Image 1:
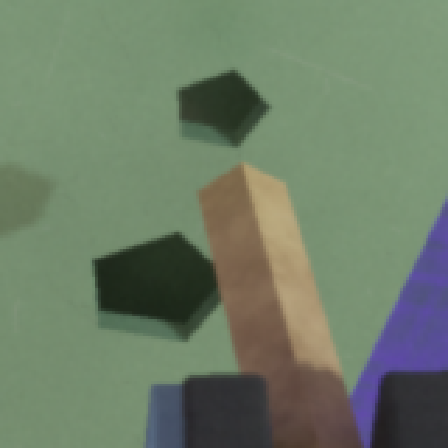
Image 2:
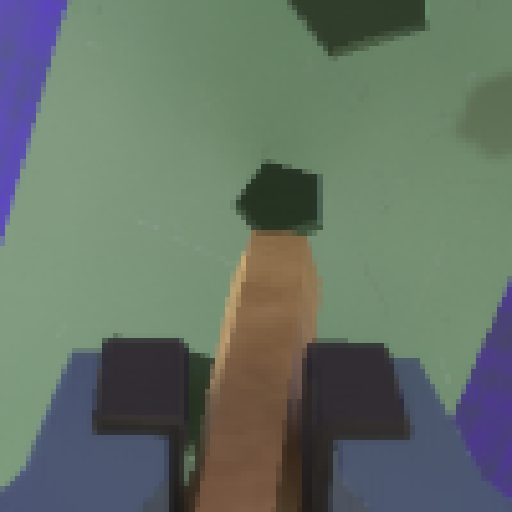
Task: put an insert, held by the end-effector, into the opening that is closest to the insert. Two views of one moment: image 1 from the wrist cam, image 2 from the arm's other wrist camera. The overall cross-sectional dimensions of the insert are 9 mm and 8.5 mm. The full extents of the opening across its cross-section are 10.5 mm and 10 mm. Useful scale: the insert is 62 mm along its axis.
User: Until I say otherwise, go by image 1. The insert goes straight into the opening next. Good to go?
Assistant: No. Tilt the insert's back end 5.2 degrees left, pivoting on its tip. Roll it 14.9 degrees clockwise, as seen from its back end. Shift the insert 0.9 mm left. Then guide it straight in.
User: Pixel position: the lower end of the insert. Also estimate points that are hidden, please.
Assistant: (239, 196)
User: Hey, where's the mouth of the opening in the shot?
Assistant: (220, 110)
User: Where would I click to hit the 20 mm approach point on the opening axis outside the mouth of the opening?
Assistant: (234, 229)
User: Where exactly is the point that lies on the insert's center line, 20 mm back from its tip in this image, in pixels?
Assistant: (276, 335)
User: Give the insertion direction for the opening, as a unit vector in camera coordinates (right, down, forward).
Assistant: [-0.03, -0.68, 0.73]
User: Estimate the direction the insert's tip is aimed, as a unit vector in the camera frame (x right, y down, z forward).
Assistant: [-0.12, -0.69, 0.71]
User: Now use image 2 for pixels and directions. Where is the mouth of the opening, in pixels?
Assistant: (281, 204)
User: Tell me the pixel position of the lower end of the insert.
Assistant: (277, 266)
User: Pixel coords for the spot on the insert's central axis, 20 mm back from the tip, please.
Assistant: (264, 355)
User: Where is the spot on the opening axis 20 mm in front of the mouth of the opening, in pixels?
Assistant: (288, 282)
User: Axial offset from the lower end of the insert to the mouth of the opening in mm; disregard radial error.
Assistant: 15.4 mm
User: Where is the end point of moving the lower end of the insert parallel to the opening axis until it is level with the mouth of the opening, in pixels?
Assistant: (273, 207)
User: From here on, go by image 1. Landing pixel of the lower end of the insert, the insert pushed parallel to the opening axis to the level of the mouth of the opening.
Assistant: (228, 107)
